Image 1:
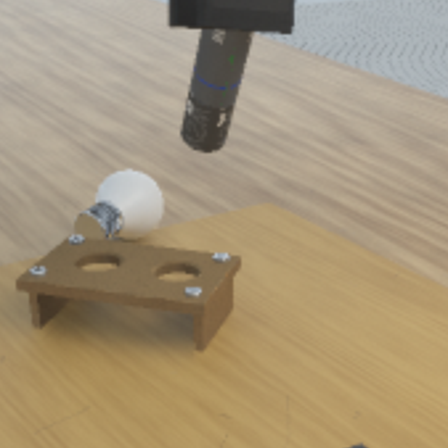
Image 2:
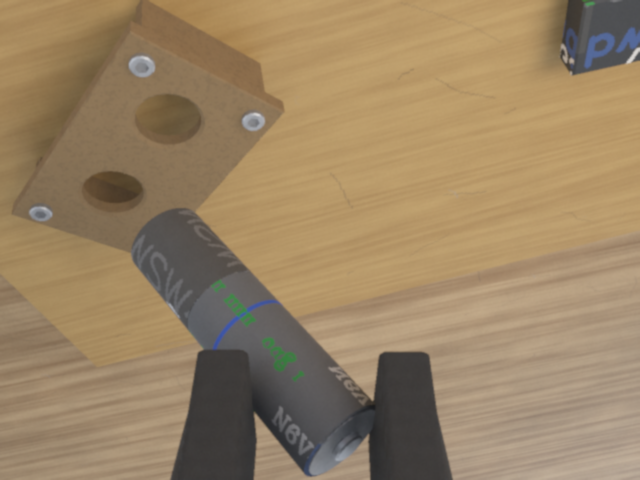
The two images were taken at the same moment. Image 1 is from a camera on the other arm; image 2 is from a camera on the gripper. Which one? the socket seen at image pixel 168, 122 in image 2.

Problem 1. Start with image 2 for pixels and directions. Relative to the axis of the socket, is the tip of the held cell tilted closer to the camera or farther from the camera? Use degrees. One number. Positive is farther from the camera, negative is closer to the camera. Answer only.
+6.0
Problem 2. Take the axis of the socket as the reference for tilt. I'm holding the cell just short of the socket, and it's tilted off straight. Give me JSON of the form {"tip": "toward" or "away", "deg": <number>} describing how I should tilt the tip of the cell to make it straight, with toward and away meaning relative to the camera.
{"tip": "toward", "deg": 6.0}
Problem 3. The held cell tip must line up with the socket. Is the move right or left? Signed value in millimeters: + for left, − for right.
-0.9
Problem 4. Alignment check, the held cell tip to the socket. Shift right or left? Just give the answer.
right
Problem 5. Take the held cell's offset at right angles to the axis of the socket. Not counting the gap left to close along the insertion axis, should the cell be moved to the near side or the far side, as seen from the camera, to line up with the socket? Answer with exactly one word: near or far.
far
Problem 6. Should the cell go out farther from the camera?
Yes
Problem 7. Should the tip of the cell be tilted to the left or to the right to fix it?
The tip should be tilted to the right.
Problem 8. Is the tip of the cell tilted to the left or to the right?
The tip is tilted to the left.
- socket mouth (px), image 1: (176, 270)
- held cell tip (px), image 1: (203, 136)
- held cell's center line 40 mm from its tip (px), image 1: (227, 33)
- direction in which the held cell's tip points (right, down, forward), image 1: [-0.24, 0.50, 0.83]
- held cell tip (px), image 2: (165, 238)
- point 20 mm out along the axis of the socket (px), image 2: (169, 183)
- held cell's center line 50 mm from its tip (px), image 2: (344, 442)
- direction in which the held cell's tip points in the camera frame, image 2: [-0.63, -0.59, 0.50]
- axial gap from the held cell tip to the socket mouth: 44.3 mm
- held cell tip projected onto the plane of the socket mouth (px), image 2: (163, 86)
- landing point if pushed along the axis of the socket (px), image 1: (206, 266)
